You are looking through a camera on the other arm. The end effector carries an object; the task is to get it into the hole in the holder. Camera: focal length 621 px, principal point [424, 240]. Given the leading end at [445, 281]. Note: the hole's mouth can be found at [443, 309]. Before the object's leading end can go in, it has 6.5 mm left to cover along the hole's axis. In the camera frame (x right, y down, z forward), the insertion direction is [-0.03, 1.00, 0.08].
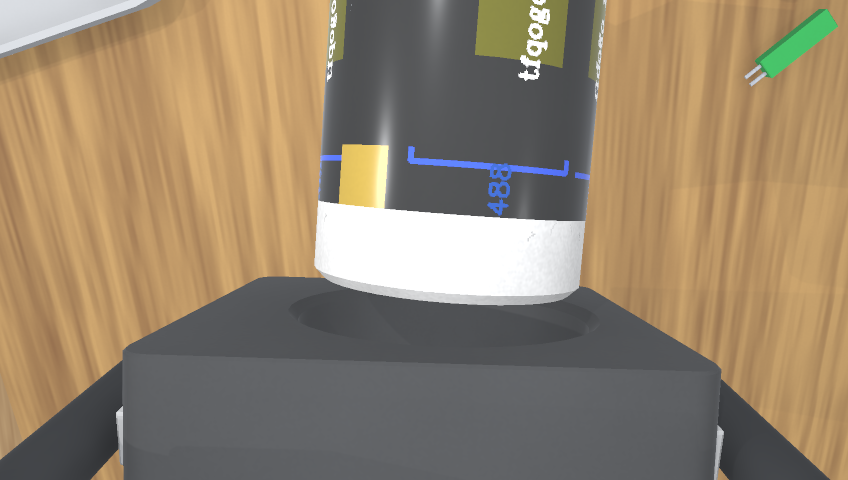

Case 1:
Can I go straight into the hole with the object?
Not yet. Swing the object's rear end 2 degrees to the left, pivoting on its leading end. Then guide it straight in.
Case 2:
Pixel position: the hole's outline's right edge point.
[586, 314]
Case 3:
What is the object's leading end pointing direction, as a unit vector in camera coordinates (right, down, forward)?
[-0.07, 0.99, 0.08]
